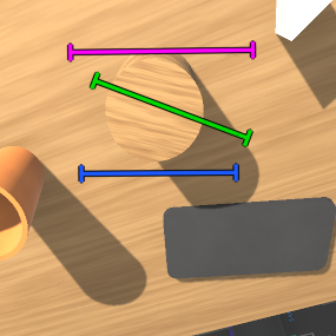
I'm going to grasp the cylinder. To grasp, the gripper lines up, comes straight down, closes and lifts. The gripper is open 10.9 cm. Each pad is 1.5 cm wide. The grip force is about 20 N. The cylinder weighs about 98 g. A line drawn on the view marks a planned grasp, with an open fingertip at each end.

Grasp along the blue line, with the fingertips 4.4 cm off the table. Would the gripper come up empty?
Yes.
